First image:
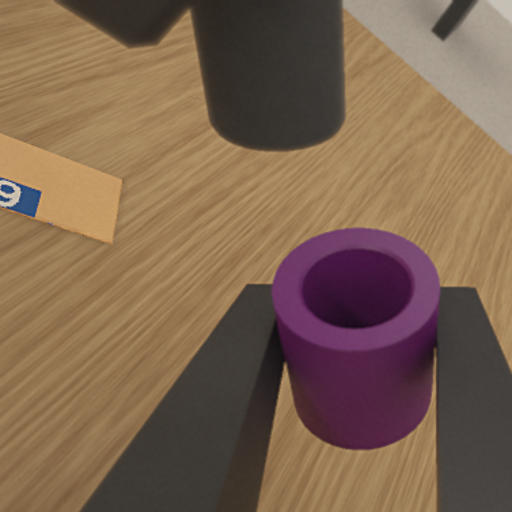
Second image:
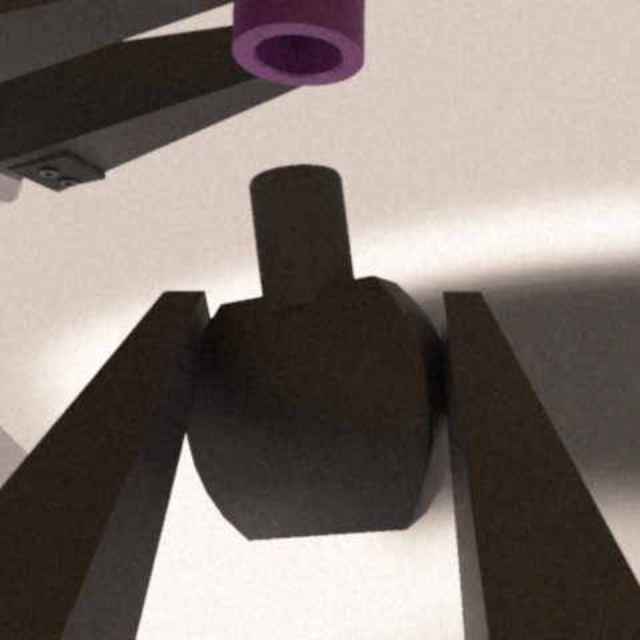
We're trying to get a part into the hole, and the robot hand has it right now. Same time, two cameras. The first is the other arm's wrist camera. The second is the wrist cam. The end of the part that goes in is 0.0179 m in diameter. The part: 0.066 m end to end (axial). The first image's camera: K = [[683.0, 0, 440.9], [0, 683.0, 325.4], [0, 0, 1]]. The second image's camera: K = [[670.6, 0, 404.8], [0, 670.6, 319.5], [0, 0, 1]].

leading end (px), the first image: x=279, y=120
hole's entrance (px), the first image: x=356, y=284
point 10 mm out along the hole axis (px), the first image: x=354, y=240
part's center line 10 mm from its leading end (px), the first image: x=271, y=45
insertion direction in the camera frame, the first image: [-0.05, 0.63, 0.77]
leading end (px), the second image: x=295, y=179
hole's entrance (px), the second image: x=299, y=57
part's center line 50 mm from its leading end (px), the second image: x=327, y=437
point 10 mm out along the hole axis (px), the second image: x=298, y=103
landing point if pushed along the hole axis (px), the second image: x=297, y=34
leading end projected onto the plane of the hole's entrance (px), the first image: x=301, y=271
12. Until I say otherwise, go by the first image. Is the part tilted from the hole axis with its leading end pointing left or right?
left
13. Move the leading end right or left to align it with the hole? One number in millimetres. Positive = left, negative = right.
-9
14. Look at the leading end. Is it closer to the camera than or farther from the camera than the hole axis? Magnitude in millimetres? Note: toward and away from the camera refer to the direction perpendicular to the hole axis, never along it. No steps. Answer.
farther, 4 mm
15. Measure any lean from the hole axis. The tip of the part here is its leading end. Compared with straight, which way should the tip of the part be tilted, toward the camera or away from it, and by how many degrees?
Away from the camera, 7°
